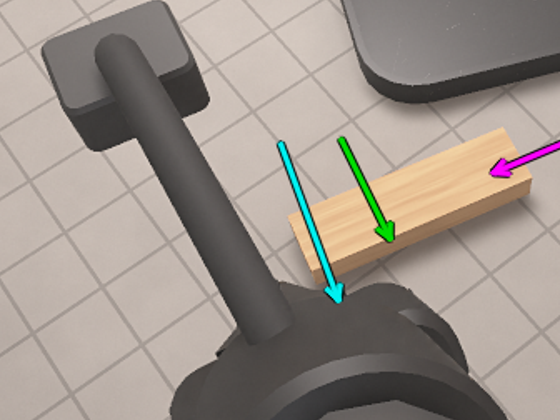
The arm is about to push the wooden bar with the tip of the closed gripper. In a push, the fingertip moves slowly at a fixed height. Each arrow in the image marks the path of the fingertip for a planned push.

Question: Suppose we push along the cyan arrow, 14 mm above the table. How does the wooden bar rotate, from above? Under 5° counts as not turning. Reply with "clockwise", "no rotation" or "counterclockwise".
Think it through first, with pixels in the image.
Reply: The push goes from (280, 143) to (338, 299).
In the image, it goes mostly down.
The center of mass is at (411, 204).
The push's line passes left of the center of mass.
Pushing down, left of the center of mass, turns it counterclockwise.
Answer: counterclockwise
